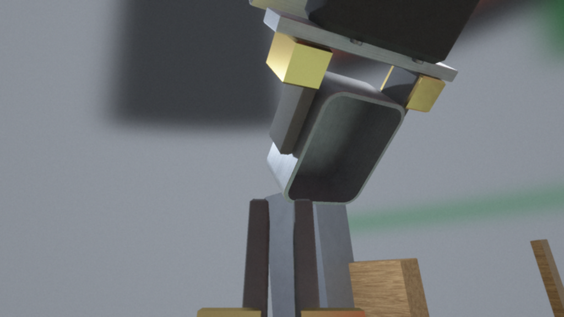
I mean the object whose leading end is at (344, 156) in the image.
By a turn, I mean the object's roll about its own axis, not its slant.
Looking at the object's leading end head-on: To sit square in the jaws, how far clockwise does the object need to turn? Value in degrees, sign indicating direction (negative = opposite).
-2.1
